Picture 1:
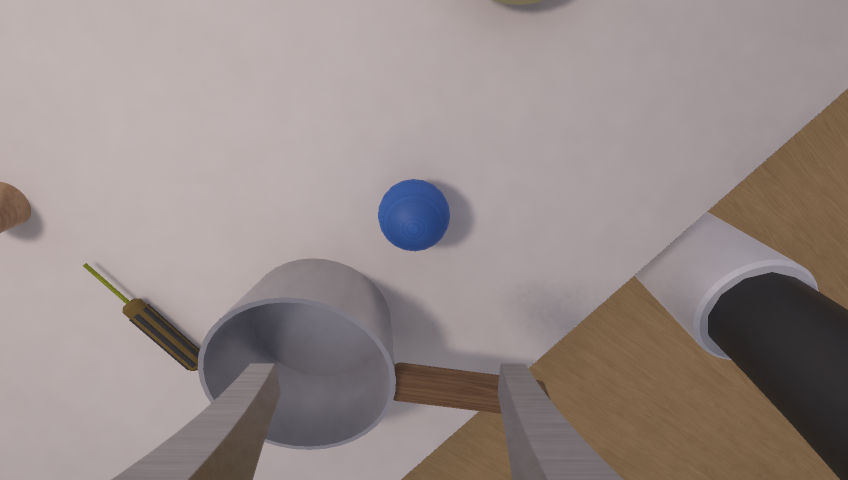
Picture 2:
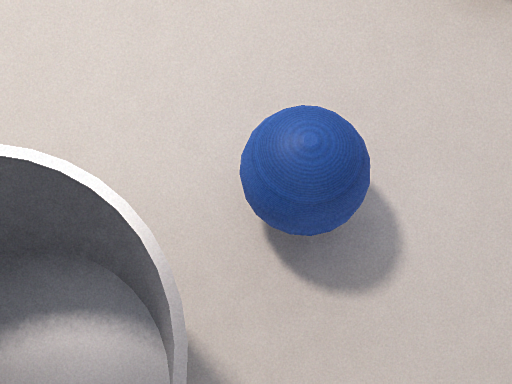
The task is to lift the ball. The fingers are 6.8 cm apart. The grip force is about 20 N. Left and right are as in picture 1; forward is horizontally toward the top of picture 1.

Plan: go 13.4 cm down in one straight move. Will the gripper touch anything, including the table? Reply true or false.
false
